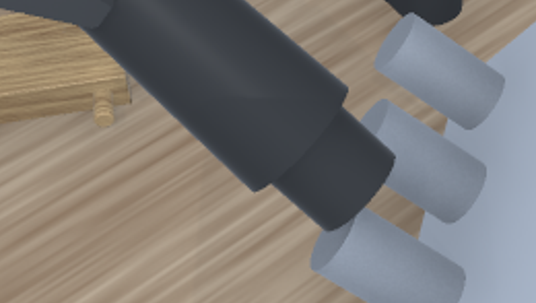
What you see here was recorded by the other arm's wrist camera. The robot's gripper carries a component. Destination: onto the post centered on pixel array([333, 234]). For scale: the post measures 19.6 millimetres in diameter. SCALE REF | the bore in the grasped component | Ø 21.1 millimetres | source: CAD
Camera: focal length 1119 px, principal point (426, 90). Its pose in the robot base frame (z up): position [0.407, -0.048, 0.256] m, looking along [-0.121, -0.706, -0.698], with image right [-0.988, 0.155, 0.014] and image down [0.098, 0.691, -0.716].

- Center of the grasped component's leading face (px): (359, 192)
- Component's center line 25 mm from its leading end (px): (281, 122)
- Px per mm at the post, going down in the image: 4.2
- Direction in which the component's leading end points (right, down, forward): [0.71, 0.67, 0.24]
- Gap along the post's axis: 2.7 mm

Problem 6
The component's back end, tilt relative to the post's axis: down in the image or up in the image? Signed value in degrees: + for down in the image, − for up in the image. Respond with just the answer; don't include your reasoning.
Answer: -10

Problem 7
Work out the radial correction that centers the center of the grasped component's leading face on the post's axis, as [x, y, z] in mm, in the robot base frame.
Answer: [9.1, 0.7, -11.4]

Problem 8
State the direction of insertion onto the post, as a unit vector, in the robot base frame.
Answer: [-0.76, 0.27, -0.59]

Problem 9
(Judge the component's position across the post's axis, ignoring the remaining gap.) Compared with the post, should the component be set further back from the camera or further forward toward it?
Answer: Further back

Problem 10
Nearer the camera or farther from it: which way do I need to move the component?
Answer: Farther from it.

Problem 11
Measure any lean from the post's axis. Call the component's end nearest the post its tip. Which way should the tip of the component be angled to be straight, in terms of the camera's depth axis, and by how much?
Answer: Away from the camera, 3°

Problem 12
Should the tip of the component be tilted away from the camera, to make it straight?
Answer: Yes

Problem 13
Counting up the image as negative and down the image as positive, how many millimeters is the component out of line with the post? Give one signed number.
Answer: -11.9 mm

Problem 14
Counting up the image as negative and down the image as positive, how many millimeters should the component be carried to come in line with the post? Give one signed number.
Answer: +11.9 mm

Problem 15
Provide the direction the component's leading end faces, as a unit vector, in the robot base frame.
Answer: [-0.66, 0.40, -0.63]
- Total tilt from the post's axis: 10 degrees
